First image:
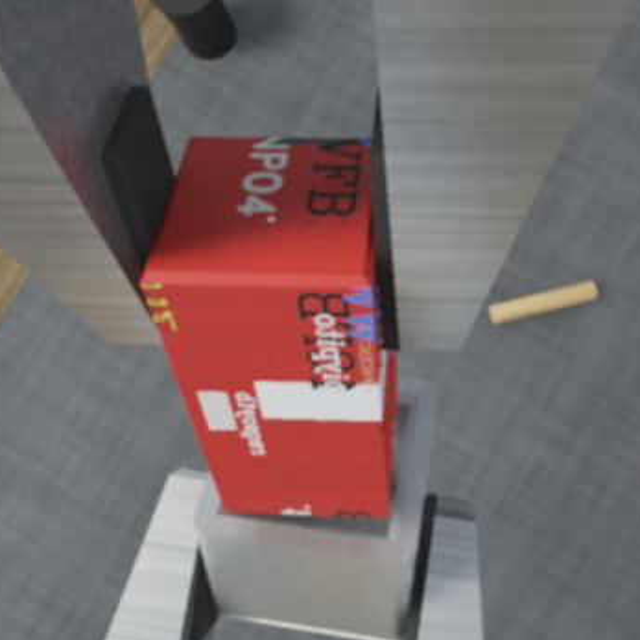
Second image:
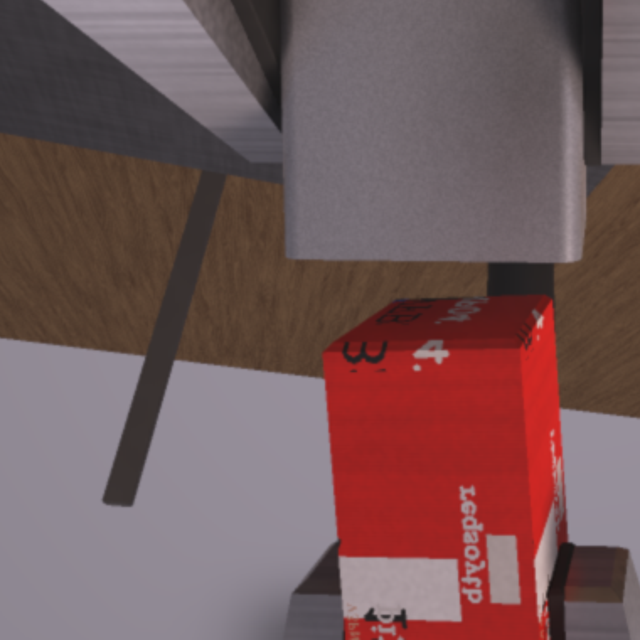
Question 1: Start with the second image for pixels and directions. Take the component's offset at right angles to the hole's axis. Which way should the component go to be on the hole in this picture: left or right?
right
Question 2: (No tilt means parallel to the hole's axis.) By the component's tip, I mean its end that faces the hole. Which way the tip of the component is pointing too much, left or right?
It points too much to the left.
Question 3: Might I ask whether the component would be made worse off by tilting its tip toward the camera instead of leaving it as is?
No
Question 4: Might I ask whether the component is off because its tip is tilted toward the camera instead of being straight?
No
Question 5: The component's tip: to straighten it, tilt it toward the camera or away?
Toward, by 2°.
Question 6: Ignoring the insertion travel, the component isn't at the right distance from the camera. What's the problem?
It's too close to the camera.
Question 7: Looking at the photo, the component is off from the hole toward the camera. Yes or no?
Yes
